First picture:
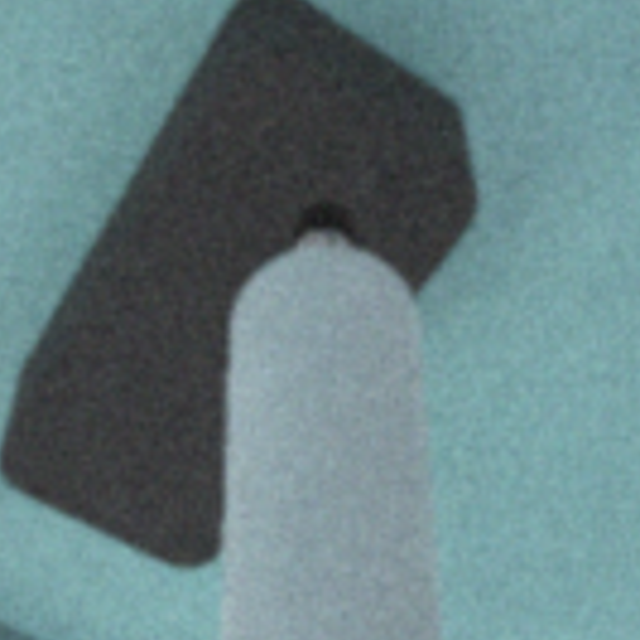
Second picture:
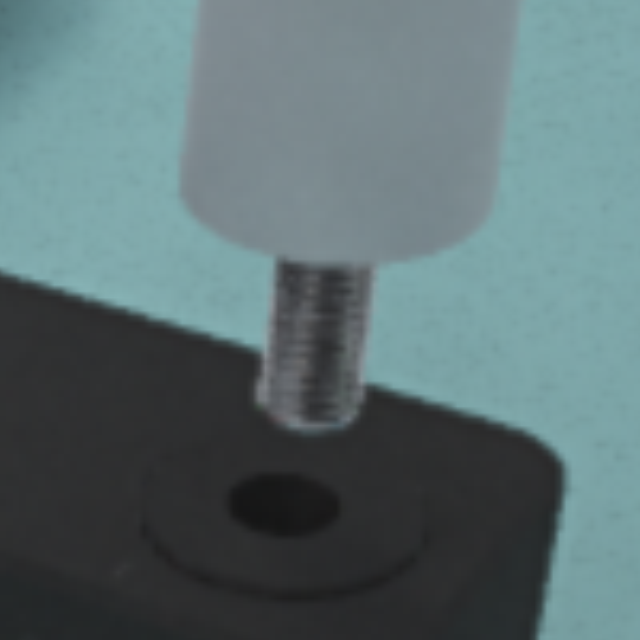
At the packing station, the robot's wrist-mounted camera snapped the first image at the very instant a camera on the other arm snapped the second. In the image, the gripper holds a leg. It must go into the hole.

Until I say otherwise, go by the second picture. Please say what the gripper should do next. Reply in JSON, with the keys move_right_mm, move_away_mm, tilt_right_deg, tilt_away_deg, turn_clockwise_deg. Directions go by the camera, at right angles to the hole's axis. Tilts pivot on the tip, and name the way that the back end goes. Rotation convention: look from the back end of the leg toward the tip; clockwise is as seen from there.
{"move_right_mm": -1.1, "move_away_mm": -0.7, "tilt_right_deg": 0, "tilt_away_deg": 0, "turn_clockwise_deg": 0}
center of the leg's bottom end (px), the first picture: [323, 257]
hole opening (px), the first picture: [326, 233]
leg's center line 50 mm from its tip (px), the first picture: [328, 479]
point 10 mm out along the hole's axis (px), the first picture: [327, 268]
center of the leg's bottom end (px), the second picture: [308, 406]
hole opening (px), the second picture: [283, 504]
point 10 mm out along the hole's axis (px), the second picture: [295, 400]
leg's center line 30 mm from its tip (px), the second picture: [350, 63]
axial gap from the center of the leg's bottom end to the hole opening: 9 mm
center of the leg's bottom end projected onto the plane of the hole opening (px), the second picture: [297, 501]
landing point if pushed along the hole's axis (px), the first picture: [323, 225]
